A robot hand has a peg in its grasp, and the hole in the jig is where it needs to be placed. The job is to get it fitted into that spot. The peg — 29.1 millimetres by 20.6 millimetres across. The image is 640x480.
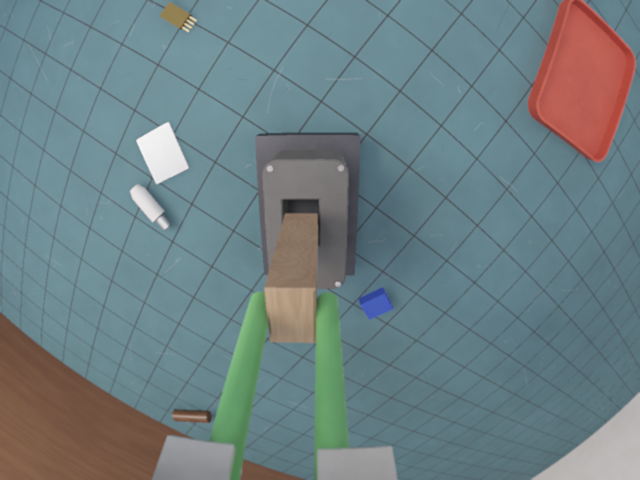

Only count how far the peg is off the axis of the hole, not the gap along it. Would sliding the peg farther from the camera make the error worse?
Yes

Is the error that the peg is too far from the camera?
Yes

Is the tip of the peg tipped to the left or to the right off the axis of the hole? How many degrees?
0 degrees
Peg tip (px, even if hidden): (301, 233)
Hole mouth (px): (301, 223)
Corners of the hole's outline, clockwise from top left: (282, 200), (319, 200), (319, 245), (284, 245)
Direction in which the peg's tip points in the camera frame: [0.00, -0.41, 0.91]
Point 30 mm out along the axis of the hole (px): (298, 241)
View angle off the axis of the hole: 22 degrees
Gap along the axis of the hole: 10 mm
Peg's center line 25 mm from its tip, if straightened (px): (299, 250)
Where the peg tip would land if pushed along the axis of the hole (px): (302, 227)
